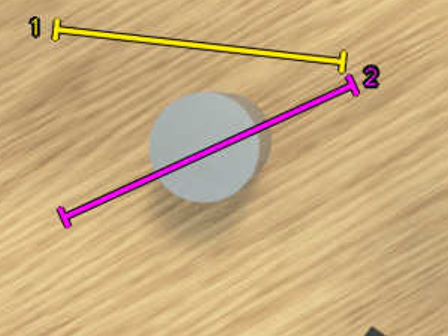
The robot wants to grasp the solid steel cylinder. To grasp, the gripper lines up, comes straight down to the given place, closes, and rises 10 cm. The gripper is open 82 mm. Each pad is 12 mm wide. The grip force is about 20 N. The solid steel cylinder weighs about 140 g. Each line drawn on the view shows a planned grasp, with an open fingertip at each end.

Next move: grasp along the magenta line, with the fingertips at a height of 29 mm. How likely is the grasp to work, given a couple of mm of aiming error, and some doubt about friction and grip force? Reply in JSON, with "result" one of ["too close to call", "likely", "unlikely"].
{"result": "unlikely"}
